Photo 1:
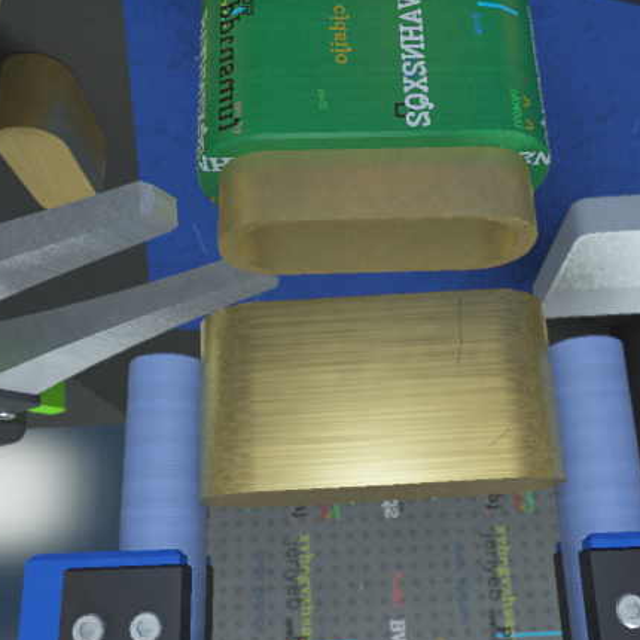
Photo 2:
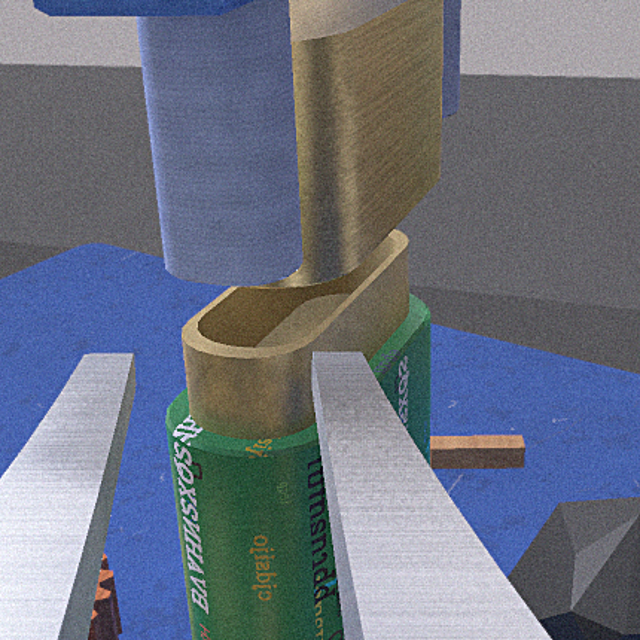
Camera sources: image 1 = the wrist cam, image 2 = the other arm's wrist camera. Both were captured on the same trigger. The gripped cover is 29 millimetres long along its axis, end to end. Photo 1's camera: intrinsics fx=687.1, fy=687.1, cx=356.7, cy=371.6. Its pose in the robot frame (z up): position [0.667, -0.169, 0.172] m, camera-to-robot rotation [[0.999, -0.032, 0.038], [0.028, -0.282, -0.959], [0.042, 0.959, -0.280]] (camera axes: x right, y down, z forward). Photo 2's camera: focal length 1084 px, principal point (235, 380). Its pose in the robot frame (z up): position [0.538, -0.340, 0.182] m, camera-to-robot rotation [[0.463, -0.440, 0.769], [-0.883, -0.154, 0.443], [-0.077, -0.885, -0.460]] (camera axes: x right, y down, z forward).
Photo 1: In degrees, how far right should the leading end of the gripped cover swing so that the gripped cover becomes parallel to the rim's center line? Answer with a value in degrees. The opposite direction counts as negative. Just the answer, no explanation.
1
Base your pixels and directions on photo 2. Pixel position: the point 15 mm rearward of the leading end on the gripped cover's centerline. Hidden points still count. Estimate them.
(320, 110)
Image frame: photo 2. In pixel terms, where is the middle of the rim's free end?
(303, 281)
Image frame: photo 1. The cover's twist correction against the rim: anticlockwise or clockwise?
The twist correction is clockwise.
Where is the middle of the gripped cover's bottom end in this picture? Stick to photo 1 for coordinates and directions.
(371, 321)
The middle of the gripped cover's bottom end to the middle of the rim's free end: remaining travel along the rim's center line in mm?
11.5 mm
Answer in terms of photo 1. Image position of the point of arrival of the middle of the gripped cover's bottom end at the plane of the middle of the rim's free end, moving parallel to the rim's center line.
(368, 259)
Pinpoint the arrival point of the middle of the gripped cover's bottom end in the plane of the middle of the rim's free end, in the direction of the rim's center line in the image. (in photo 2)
(327, 288)
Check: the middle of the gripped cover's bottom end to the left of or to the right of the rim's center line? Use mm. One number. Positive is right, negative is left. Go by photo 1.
-1.7
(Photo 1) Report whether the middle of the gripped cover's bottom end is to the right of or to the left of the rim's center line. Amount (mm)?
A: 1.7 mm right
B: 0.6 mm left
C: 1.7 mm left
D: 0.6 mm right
C
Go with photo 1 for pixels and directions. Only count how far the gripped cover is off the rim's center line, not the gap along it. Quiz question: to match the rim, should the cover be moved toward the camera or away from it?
Toward it
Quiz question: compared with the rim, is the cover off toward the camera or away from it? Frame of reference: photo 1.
Away from it
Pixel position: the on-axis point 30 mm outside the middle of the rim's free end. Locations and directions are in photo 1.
(387, 421)
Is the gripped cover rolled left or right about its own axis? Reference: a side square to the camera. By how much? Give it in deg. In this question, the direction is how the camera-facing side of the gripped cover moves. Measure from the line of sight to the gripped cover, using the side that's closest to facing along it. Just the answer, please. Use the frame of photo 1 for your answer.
Right, 1 degree
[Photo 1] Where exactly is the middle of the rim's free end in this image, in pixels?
(378, 247)
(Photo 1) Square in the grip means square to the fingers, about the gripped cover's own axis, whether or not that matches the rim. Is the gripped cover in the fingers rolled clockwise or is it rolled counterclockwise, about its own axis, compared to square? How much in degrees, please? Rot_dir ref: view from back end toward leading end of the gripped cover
0 degrees
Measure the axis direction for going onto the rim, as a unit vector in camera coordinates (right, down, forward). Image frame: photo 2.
[0.08, 0.88, 0.46]
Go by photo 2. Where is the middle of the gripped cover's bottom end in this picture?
(324, 214)
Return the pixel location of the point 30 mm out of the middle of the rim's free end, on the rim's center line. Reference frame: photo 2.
(293, 81)
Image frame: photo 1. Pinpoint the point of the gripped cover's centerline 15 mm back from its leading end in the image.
(377, 407)
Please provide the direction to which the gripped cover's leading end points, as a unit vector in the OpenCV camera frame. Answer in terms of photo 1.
[-0.05, -0.96, 0.28]
